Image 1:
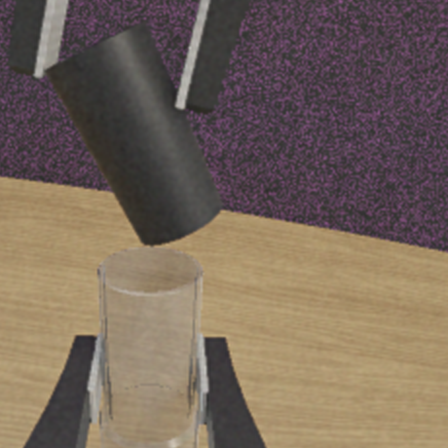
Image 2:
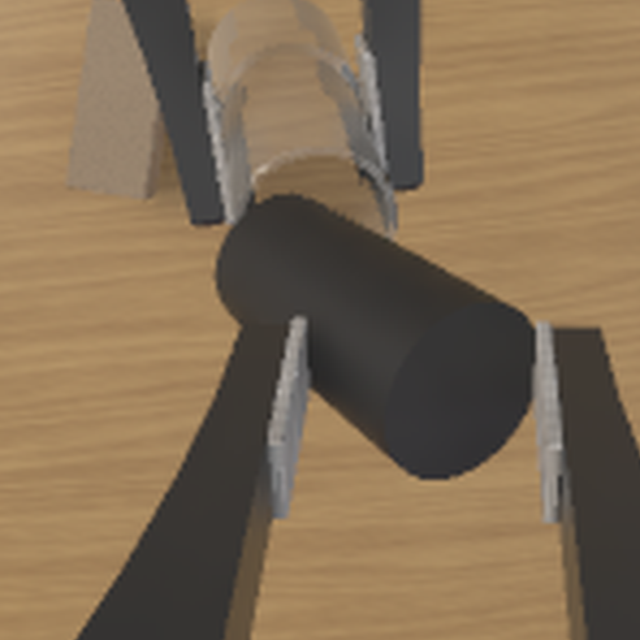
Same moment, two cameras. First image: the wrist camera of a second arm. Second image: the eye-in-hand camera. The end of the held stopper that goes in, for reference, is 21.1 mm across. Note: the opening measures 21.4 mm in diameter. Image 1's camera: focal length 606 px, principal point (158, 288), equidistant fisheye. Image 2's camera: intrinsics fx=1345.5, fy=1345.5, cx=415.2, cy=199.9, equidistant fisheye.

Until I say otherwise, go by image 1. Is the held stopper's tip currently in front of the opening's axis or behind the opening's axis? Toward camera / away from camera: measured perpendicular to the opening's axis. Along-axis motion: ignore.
In front

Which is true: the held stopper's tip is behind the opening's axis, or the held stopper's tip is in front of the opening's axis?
In front

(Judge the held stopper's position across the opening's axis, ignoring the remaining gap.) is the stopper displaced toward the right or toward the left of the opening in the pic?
toward the right

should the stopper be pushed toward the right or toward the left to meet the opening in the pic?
toward the left

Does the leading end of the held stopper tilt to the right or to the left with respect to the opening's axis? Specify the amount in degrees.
Right, 26°
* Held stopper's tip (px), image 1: (180, 221)
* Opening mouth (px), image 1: (150, 268)
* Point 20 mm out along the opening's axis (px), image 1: (151, 184)
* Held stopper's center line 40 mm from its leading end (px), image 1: (97, 51)
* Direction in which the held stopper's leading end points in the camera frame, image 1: [0.42, 0.81, 0.41]
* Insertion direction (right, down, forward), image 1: [-0.01, 0.87, 0.49]
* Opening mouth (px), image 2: (317, 223)
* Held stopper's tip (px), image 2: (278, 261)
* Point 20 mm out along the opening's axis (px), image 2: (333, 288)
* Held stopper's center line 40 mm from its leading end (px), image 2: (457, 387)
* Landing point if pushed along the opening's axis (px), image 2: (271, 223)
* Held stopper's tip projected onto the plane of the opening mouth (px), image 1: (179, 271)
